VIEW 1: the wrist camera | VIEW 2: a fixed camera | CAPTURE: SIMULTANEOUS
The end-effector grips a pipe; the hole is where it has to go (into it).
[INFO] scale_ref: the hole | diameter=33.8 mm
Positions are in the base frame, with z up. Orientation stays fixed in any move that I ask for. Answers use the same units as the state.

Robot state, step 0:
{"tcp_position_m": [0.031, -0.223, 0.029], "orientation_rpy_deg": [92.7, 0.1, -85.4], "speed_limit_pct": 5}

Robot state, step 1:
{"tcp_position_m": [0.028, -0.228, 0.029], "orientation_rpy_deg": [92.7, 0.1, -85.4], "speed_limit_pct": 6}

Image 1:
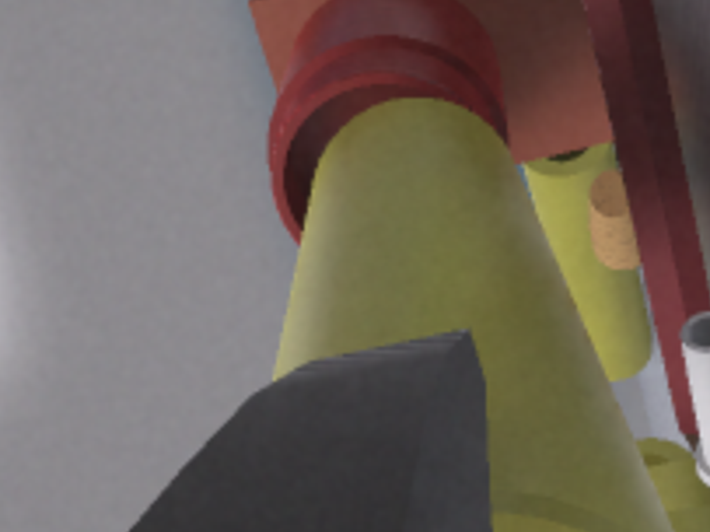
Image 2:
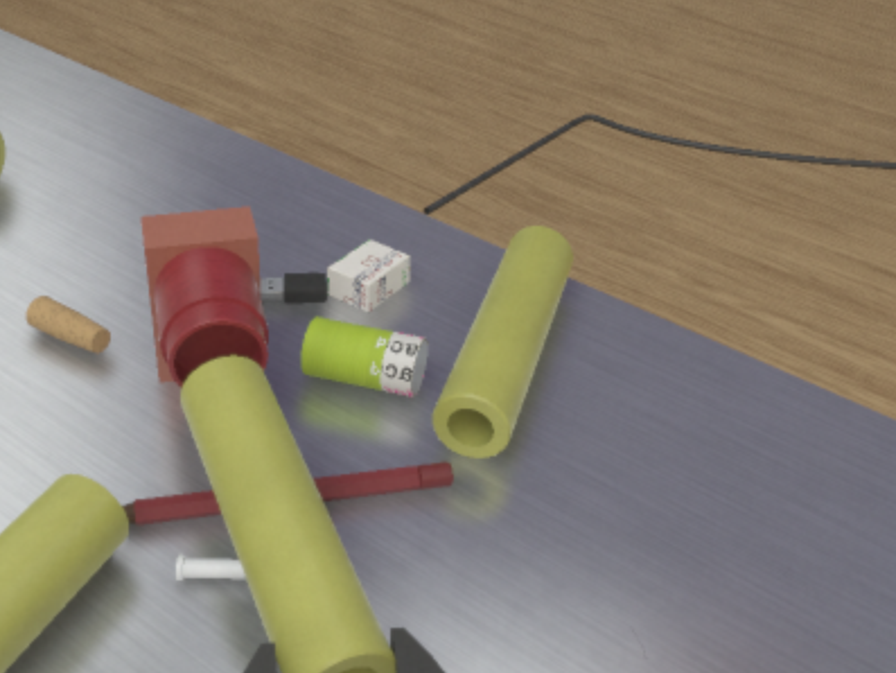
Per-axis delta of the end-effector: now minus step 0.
[-0.003, -0.005, 0.000]
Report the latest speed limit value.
6%
